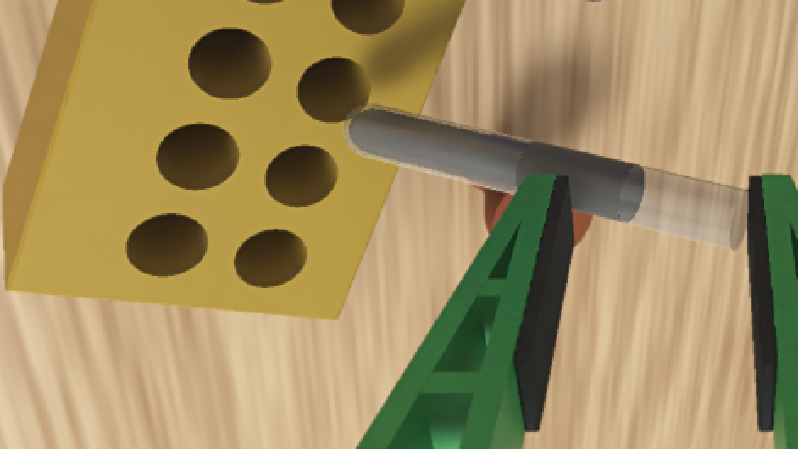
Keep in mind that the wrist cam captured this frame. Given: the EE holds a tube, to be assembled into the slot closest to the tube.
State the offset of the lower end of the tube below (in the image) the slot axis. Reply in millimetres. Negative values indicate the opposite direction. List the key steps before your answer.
Tip at (350, 125), slot at (334, 90)
Gap along the axis ≈ 8.2 mm
Pushed straight in, it lands at (337, 106)
Its miss has a component of 15.9 px down in the image
Scale that way ≈ 5.43 px/mm
Offset = 15.9 / 5.43 = 2.9 mm
=> +2.9
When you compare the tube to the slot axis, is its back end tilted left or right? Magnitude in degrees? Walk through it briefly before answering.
Tip at (350, 125)
50 mm back along its center line: (624, 192)
If it were straight, that would be at (458, 286)
The difference has a component of 203.6 px right
At about 7.08 px/mm, that's 203.6 / 7.08 = 28.8 mm
Its back end leans asin(28.8 / 50) = 35° that way, so its tip points left
=> 35° right
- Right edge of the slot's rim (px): (370, 81)
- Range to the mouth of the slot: 17.2 cm
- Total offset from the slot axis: 2.9 mm
